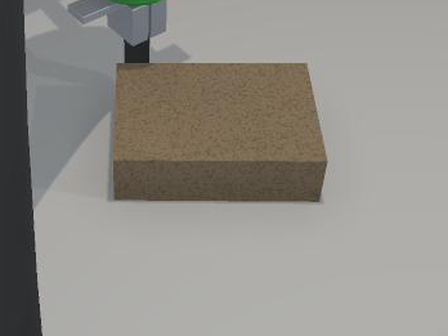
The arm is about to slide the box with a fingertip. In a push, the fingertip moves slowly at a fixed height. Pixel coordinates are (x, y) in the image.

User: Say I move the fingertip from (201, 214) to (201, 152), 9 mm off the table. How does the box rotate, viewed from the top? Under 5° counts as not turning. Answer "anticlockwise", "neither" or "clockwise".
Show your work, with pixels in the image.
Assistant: In the image, it goes mostly up.
The center of mass is at (213, 129). Projected to the push's height, it's at (212, 139).
The push's line passes left of the center of mass.
Pushing up, left of the center of mass, turns it clockwise.
Answer: clockwise
